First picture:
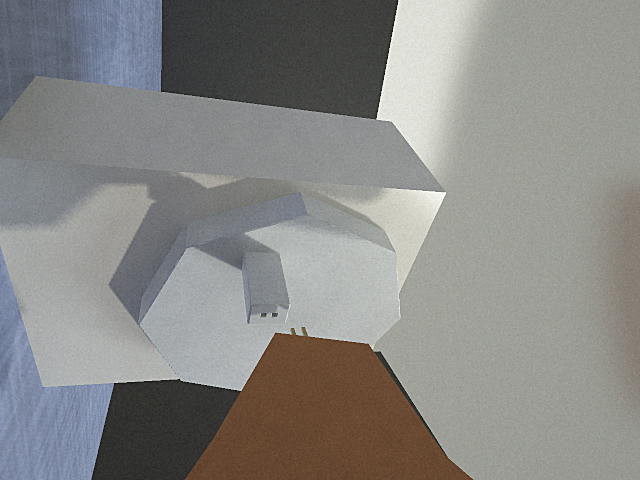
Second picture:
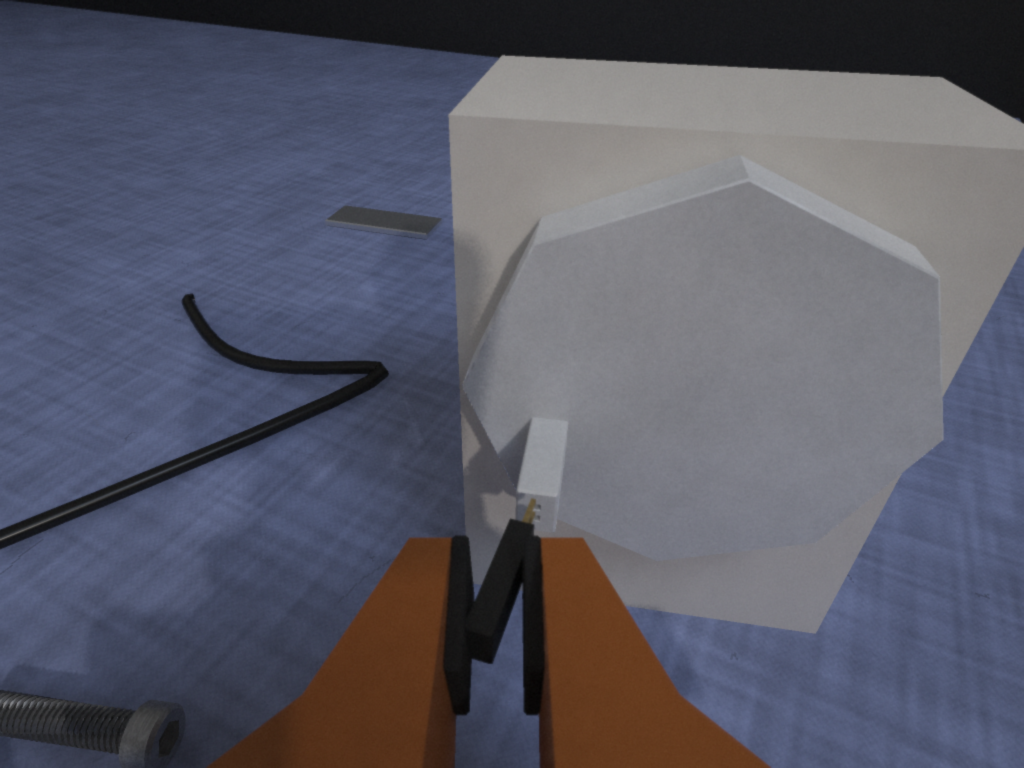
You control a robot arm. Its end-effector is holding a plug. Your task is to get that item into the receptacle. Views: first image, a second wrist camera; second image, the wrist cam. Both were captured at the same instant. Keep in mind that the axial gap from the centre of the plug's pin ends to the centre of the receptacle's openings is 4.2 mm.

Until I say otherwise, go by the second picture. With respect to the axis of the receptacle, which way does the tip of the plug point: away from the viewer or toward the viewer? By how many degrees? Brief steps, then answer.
Tip at (533, 506)
20 mm back along its center line: (489, 617)
If it were straight, that would be at (512, 626)
The difference has a component of 3.4 px toward the viewer
At about 4.58 px/mm, that's 3.4 / 4.58 = 0.7 mm
Its tail end leans asin(0.7 / 20) = 2° that way, so its tip points away from the viewer
Answer: Away, 2°
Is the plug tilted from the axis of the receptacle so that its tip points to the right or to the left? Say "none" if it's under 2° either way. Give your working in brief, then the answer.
Tip at (533, 506)
20 mm back along its center line: (489, 617)
If it were straight, that would be at (512, 626)
The difference has a component of 23.9 px to the left
At about 8.09 px/mm, that's 23.9 / 8.09 = 3.0 mm
Its tail end leans asin(3.0 / 20) = 9° that way, so its tip points to the right
Answer: Right
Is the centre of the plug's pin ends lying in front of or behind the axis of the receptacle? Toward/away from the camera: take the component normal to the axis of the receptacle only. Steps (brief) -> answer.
The second picture: tip at (533, 506), receptacle at (535, 512)
The first picture: tip at (297, 328), receptacle at (269, 315)
Let g be the gap along the axis, d the offset away from the second picture's camera, and s the offset to the right in the second picture
s ≈ -0.6 mm
In the second picture it looks -0.8 mm out along the axis: 0.75 g + 0.66 d = -0.8
In the first picture it looks 5.8 mm across the axis (right is positive): -0.95 d - 0.32 s = 5.8
Solving: g = 4.1 mm, d = -5.9 mm
Answer: In front
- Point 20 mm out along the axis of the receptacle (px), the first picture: (281, 394)
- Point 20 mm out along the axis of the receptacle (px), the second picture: (517, 624)
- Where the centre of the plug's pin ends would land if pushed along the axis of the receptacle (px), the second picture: (536, 486)
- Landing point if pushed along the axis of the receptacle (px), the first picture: (294, 314)
